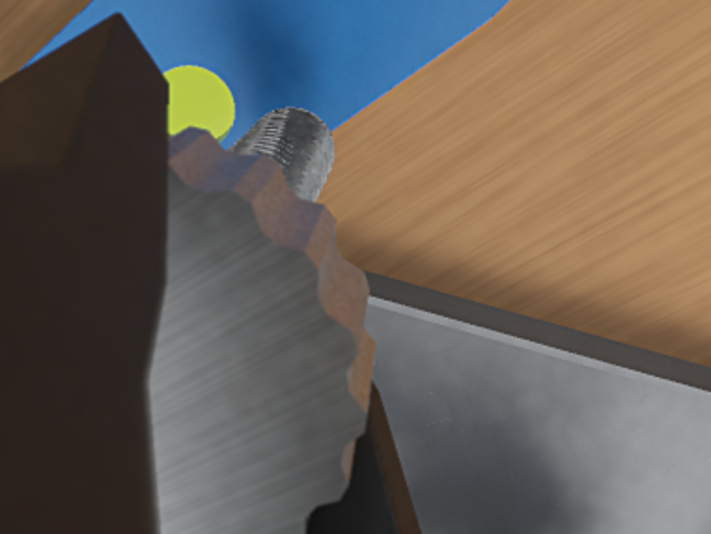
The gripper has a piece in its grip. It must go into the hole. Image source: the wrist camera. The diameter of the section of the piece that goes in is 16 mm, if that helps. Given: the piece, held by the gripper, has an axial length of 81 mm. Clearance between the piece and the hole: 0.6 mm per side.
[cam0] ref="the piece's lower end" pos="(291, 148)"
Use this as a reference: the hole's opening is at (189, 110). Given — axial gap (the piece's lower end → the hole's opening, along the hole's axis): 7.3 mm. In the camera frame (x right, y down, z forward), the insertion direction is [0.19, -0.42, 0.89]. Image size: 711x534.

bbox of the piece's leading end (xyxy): [252, 109, 332, 186]
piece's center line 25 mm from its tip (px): (263, 187)
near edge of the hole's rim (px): (203, 68)
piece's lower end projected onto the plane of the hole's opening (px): (293, 135)
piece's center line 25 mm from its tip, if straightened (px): (283, 204)

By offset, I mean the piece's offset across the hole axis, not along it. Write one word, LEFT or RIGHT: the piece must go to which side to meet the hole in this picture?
LEFT

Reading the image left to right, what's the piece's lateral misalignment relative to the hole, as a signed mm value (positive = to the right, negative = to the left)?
+20.3 mm

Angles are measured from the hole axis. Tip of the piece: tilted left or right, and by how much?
Right by 8.6°

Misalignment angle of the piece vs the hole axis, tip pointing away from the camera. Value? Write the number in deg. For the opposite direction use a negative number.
+3.5

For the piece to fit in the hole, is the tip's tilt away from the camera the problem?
Yes
